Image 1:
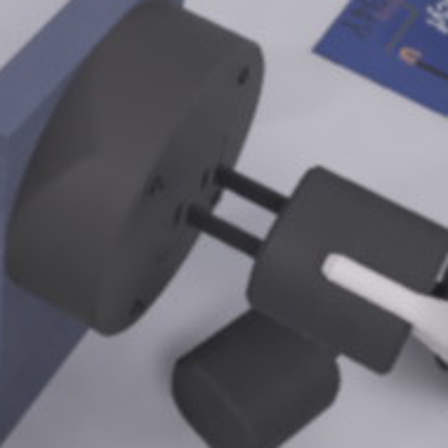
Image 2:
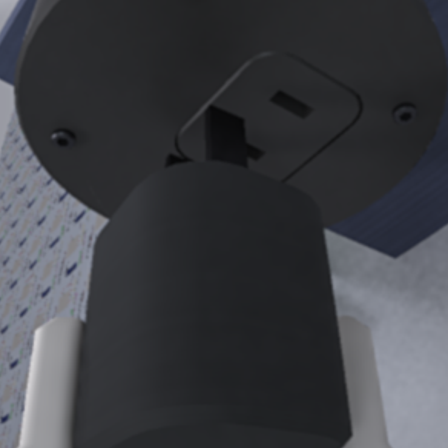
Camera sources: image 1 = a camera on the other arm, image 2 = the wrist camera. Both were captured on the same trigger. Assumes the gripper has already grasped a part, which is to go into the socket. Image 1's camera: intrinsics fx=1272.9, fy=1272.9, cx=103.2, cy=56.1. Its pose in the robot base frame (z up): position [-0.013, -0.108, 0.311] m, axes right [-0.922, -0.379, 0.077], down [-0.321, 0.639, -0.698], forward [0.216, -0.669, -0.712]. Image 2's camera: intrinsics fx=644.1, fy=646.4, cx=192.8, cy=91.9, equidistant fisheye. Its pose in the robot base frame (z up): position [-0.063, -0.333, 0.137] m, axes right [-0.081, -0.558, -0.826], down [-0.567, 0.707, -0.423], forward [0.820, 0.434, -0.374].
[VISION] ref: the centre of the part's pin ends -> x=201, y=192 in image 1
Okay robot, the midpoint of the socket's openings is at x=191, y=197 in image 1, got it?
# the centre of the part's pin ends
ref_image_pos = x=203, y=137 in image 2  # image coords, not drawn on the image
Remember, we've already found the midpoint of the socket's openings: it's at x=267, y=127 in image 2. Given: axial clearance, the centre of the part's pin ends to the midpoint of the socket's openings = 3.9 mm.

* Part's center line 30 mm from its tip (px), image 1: x=326, y=256
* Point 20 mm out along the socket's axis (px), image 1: x=269, y=239
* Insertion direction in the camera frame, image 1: [-0.84, -0.42, 0.33]
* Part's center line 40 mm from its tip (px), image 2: x=207, y=371
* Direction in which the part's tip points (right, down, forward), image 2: [0.00, -0.67, 0.74]
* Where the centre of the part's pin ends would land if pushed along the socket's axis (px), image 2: x=203, y=120
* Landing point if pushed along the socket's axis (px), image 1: x=186, y=184

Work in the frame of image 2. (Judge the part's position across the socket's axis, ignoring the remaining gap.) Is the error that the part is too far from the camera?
No

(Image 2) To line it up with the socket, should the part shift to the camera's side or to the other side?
the other side

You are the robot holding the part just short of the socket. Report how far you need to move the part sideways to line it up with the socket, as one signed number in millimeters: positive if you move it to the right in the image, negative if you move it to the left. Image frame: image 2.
+11 mm

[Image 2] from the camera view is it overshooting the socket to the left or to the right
to the left

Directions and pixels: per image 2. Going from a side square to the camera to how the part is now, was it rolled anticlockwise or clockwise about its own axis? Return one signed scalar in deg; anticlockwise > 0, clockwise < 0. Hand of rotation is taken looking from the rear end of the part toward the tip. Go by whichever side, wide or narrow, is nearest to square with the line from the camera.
-31

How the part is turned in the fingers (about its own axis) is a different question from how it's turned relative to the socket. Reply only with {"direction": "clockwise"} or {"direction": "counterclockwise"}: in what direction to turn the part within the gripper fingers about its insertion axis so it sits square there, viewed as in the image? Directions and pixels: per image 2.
{"direction": "counterclockwise"}

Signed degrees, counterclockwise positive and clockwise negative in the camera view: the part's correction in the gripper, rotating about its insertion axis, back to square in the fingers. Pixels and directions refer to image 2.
30°

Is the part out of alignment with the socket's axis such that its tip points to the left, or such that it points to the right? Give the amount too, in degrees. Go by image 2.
Left, 1°

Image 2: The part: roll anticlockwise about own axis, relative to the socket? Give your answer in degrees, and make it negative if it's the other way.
4
